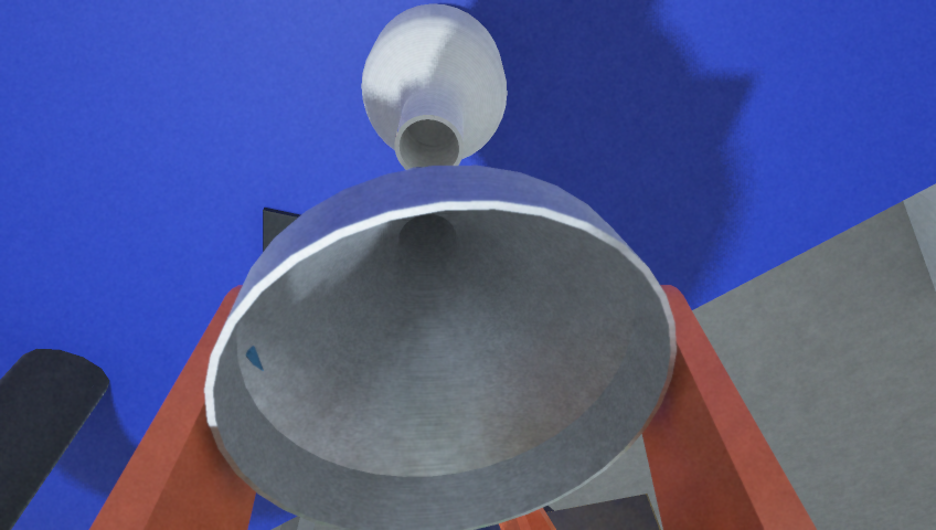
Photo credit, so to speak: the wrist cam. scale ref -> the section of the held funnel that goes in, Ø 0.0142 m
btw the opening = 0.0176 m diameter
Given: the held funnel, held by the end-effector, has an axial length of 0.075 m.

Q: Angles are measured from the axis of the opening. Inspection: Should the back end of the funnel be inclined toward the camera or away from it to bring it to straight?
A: The back end should be inclined 9° away from the camera.
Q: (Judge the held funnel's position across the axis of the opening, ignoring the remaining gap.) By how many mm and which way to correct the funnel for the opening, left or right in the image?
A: 1.7 mm right
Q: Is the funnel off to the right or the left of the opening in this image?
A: The left
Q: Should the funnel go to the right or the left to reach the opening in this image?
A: The right
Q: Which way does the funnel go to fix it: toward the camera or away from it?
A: Toward the camera, 3.2 mm.
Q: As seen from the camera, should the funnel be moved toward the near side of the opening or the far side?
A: near
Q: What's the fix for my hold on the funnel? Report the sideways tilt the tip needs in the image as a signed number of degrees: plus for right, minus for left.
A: 7°
